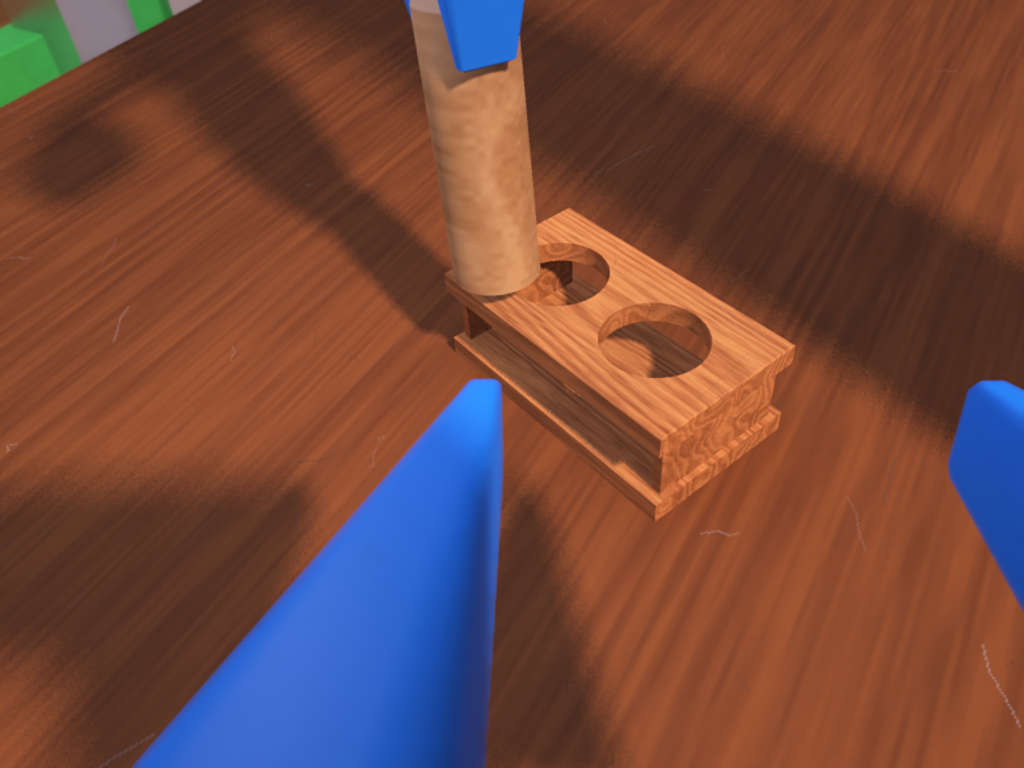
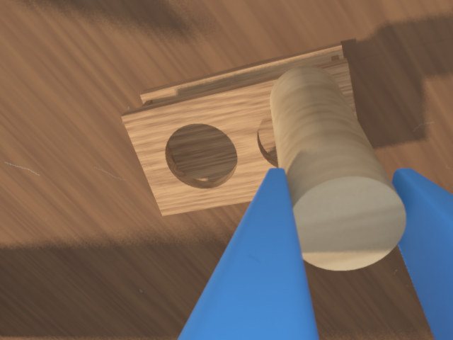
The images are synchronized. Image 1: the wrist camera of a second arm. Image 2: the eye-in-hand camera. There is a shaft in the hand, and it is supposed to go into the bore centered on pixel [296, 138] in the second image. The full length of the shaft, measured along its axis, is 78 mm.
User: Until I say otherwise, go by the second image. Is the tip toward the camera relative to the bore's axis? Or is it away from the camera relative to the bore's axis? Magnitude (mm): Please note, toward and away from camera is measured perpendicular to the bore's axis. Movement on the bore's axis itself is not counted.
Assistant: toward, 18.7 mm

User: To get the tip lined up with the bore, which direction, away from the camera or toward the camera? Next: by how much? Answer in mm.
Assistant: away, 18.7 mm

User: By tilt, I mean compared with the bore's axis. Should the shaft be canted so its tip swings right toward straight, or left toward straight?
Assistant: Right

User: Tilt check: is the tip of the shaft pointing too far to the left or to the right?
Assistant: left

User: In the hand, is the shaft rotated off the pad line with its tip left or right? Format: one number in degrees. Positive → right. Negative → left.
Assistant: 0

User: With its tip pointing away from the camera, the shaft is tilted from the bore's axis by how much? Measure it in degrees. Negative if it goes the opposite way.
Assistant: -1

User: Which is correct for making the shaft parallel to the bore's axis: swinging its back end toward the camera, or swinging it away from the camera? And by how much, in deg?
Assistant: toward, 1°
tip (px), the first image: [496, 271]
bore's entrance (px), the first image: [558, 273]
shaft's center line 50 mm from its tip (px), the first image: [476, 108]
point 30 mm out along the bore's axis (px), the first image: [554, 188]
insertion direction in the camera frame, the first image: [0.07, 0.71, 0.70]
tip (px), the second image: [304, 99]
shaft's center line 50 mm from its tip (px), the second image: [326, 164]
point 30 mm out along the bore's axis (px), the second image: [296, 174]
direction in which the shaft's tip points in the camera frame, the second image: [0.03, -0.50, 0.87]
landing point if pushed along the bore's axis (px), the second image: [304, 93]
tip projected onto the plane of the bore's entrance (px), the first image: [498, 287]

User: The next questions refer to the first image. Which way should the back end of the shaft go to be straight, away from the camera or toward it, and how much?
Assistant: Toward the camera, 5 degrees.
